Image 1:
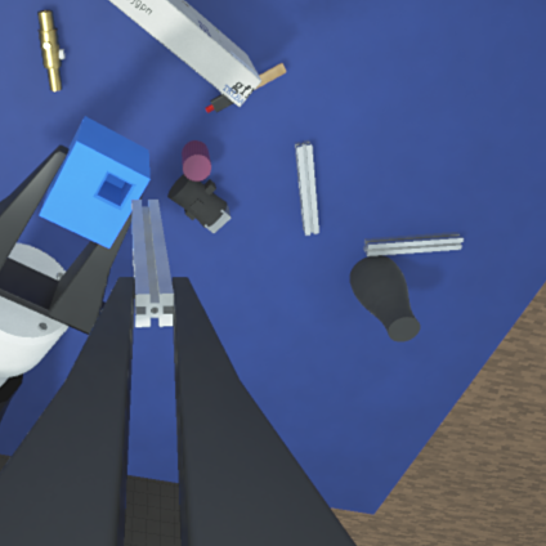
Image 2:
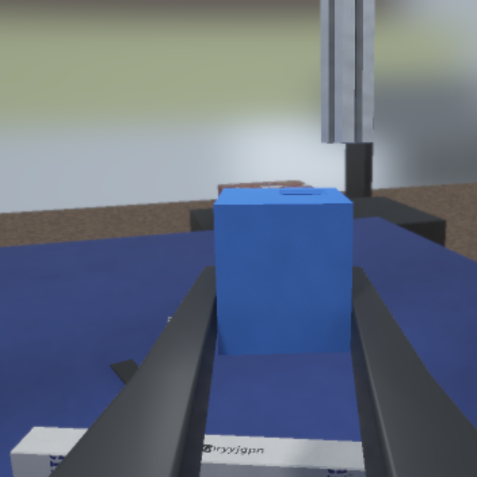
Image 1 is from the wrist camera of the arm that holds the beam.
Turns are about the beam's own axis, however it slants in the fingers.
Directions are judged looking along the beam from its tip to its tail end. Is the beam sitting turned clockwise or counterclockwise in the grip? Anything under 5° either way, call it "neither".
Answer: neither
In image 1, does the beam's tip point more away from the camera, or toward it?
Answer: away
